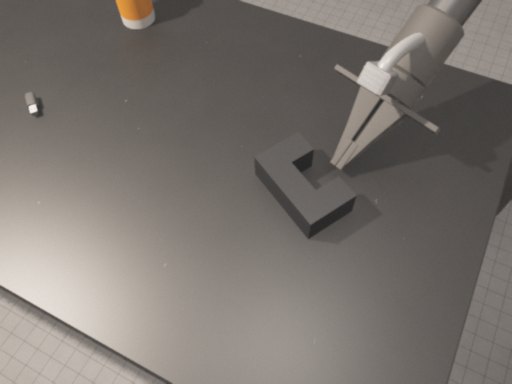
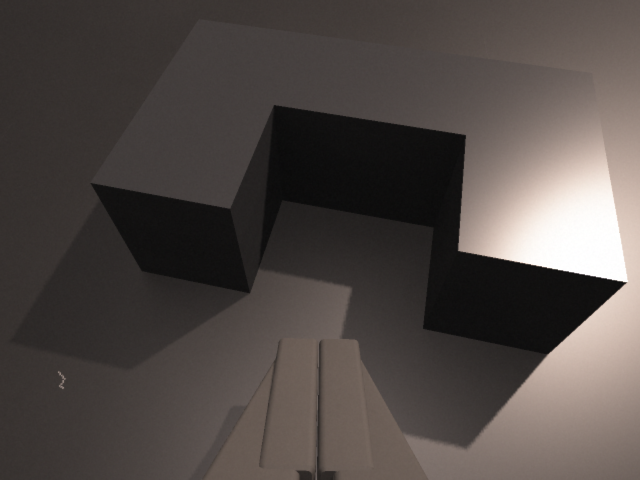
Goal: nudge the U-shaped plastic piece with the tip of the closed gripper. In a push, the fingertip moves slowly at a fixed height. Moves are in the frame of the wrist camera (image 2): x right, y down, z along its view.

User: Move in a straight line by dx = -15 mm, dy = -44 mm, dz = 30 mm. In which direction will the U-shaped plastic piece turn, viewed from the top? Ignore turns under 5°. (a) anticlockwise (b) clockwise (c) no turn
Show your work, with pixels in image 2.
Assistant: The push goes from (318, 363) to (261, 170).
In image 2, it goes mostly up.
The center of mass is at (363, 163). Projected to the push's height, it's at (361, 179).
The push's line passes left of the center of mass.
Pushing up, left of the center of mass, turns it clockwise.
Answer: b

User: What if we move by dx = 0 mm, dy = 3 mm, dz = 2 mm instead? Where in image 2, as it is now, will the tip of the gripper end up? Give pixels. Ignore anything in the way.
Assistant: (318, 375)

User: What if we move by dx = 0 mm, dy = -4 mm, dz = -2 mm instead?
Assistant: (318, 348)

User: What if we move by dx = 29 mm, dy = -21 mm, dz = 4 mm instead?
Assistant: (455, 261)
